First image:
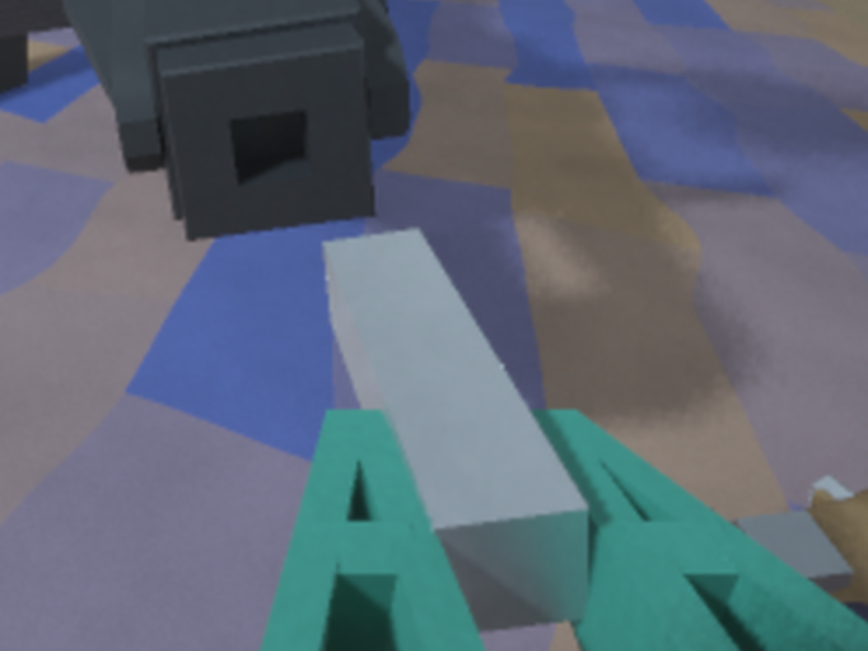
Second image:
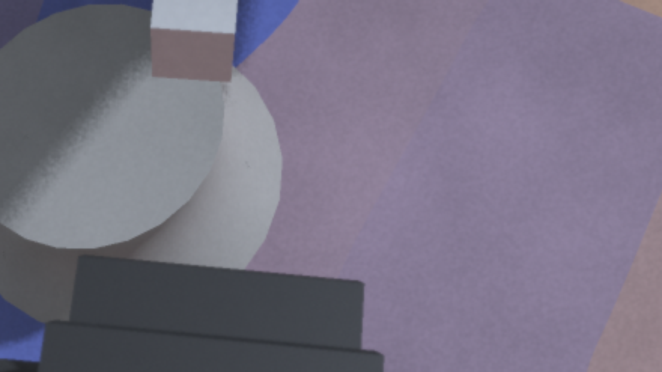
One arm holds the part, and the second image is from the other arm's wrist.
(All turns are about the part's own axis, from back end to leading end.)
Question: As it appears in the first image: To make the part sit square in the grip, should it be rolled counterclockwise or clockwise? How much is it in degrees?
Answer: Clockwise, 9°
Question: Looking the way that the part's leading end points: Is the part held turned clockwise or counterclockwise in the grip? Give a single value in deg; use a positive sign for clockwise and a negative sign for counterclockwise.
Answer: -9
